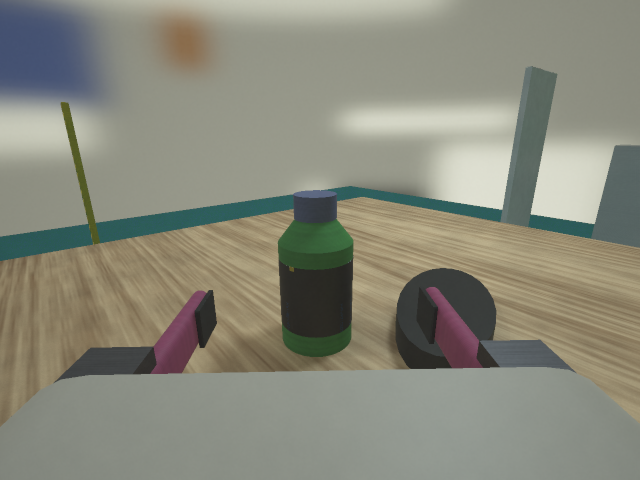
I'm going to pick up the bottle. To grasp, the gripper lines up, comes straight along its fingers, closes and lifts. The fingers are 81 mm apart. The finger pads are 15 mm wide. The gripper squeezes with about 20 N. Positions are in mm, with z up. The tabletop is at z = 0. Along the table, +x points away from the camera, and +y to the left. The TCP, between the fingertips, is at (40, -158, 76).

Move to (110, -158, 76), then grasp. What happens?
It slips out as the fingers close.
